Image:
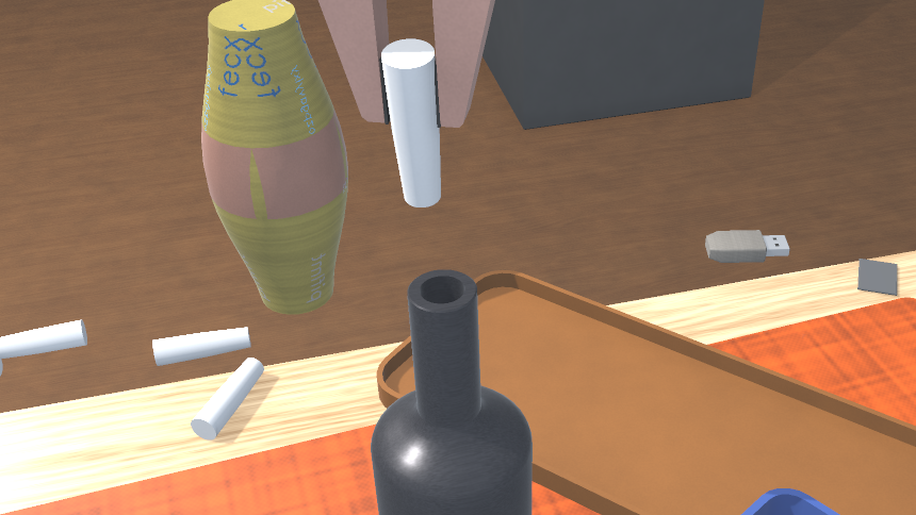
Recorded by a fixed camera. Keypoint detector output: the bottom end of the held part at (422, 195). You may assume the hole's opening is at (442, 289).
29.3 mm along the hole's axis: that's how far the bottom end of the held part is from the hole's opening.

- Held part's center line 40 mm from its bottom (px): (408, 57)
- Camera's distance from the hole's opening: 28.5 cm
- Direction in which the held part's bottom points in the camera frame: [0.03, 0.70, 0.71]
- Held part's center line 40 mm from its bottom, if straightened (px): (412, 45)
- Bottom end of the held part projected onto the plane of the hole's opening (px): (429, 289)
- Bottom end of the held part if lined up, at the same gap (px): (436, 196)

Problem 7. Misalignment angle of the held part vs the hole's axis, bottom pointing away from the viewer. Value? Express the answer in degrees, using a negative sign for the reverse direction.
7.7

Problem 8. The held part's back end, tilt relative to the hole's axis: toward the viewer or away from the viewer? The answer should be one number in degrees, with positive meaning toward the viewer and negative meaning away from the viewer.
7.7

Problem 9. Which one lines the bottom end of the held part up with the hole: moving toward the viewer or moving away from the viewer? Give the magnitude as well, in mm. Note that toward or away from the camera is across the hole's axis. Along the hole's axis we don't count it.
Toward, 0.6 mm

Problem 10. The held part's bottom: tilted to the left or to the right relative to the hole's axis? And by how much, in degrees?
Right, 1.4°
